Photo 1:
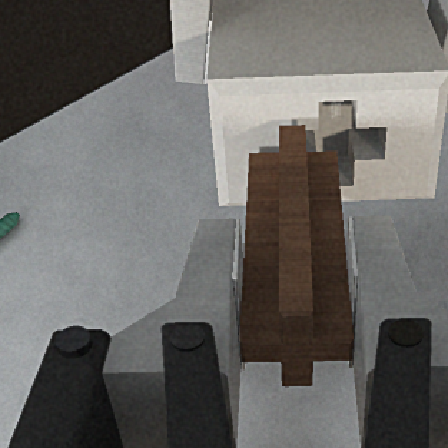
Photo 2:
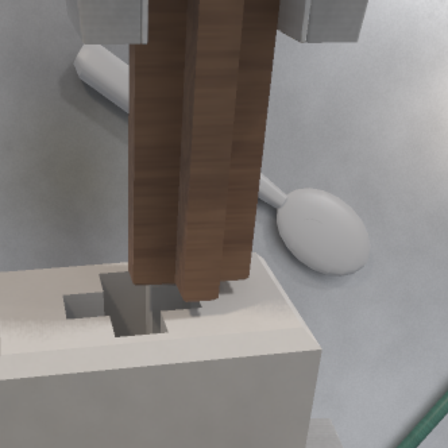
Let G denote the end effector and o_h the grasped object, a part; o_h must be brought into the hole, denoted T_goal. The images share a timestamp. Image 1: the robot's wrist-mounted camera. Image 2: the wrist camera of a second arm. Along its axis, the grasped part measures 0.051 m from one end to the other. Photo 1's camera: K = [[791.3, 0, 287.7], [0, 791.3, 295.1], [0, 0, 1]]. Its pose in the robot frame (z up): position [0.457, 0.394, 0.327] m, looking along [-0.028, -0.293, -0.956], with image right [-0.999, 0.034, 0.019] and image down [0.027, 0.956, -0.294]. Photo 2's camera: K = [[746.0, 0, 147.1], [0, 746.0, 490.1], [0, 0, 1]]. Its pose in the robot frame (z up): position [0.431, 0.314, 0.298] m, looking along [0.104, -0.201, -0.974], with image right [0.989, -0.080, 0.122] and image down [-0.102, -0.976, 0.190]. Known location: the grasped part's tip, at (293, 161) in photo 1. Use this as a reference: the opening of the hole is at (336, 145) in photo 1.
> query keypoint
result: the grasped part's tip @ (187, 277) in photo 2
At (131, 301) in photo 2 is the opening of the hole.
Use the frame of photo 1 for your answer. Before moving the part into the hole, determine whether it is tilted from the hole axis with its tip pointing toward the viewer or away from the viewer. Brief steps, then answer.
Tip at (293, 161)
50 mm back along its center line: (296, 350)
If it were straight, that would be at (307, 342)
The difference has a component of 6.6 px away from the viewer
At about 4.58 px/mm, that's 6.6 / 4.58 = 1.4 mm
Its rear end leans asin(1.4 / 50) = 2° that way, so its tip points toward the viewer
Answer: Toward

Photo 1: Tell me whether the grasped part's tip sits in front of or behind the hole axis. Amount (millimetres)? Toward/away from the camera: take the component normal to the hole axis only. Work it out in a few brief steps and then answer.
Photo 1: tip at (293, 161), hole at (336, 145)
Photo 2: tip at (187, 277), hole at (131, 301)
Let g be the gap along the axis, d the offset away from photo 1's camera, and s the offset to the right in photo 1
s ≈ -8.9 mm
In photo 1 it looks 1.6 mm out along the axis: 0.53 g + 0.85 d + 0.04 s = 1.6
In photo 2 it looks 3.3 mm out along the axis: 0.89 g + 0.45 d - 0.11 s = 3.3
Solving: g = 2.1 mm, d = 1.0 mm
Answer: Behind, 1.0 mm

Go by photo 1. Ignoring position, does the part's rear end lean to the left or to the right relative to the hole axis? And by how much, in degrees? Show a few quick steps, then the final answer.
Tip at (293, 161)
50 mm back along its center line: (296, 350)
If it were straight, that would be at (307, 342)
The difference has a component of 11.8 px to the left
At about 6.59 px/mm, that's 11.8 / 6.59 = 1.8 mm
Its rear end leans asin(1.8 / 50) = 2° that way, so its tip points to the right
Answer: Left, 2°

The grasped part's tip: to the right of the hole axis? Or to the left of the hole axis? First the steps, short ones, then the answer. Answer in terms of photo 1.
Tip at (293, 161), hole at (336, 145)
Gap along the axis ≈ 2.1 mm
Pushed straight in, it lands at (292, 155)
Its miss has a component of 45.0 px to the left
Scale that way ≈ 5.04 px/mm
Offset = 45.0 / 5.04 = 8.9 mm
Answer: Left

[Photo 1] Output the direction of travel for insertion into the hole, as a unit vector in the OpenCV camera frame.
[-0.04, -0.67, 0.74]

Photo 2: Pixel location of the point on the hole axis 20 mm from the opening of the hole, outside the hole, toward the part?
(128, 158)

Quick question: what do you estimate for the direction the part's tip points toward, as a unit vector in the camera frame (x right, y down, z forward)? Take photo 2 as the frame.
[-0.02, 0.77, 0.64]

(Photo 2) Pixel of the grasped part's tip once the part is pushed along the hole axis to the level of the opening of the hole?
(187, 290)
